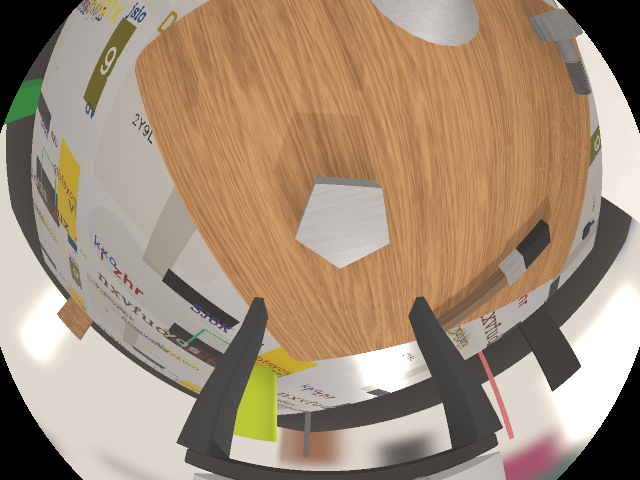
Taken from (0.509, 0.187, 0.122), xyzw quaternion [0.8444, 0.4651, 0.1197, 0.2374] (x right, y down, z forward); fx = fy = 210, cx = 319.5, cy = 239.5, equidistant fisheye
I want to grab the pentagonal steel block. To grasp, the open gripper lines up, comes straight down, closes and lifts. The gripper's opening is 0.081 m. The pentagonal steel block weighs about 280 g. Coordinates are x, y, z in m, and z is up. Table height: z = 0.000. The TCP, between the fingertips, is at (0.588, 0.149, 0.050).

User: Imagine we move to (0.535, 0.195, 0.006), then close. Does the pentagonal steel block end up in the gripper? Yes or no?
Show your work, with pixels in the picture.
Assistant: Open fingertips: (286, 158) and (425, 165)
Their height above the table: 0.006 m
Way in: clear.
Between the pads: nothing. They close 0.004 m to the side of it.
Answer: No
